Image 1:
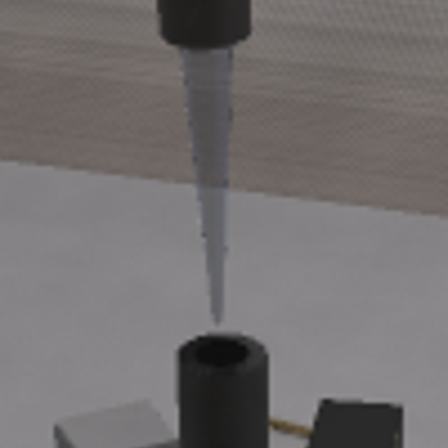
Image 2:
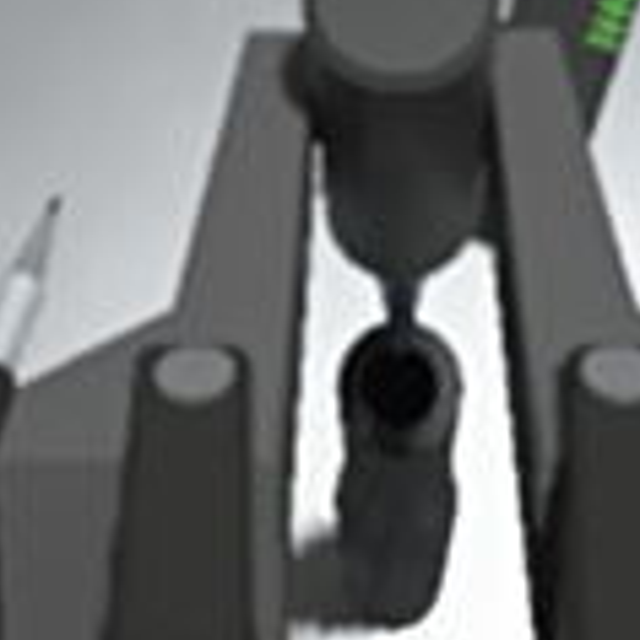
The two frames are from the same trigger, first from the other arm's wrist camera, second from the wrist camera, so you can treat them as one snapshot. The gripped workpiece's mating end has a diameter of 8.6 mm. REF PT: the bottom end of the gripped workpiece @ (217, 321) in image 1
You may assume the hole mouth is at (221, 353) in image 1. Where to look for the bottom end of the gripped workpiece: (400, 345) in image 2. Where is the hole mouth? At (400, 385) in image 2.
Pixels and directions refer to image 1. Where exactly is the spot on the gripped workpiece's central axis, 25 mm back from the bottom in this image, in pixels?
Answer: (211, 184)
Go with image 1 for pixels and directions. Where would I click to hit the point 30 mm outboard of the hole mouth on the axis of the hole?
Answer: (217, 189)
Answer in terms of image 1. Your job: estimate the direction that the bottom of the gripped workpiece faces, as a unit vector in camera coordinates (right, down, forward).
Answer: [0.03, 0.89, 0.46]
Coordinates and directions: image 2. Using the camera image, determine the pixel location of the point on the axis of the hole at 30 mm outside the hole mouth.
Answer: (402, 321)
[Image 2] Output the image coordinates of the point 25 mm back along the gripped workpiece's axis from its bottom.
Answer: (400, 283)
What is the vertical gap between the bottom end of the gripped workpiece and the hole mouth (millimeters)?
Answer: 4
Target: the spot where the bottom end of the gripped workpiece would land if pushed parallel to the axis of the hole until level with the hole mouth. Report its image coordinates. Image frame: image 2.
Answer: (400, 354)
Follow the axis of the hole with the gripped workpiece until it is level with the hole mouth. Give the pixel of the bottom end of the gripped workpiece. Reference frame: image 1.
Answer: (218, 343)
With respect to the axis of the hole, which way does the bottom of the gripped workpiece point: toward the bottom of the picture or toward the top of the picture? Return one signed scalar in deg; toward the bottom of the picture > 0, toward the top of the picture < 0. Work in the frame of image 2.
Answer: +1
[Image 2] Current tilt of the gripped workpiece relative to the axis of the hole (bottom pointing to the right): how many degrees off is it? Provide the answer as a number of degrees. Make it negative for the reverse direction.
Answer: 0
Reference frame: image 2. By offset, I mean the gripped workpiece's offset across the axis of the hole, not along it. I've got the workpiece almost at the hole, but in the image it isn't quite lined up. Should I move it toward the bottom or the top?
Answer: bottom
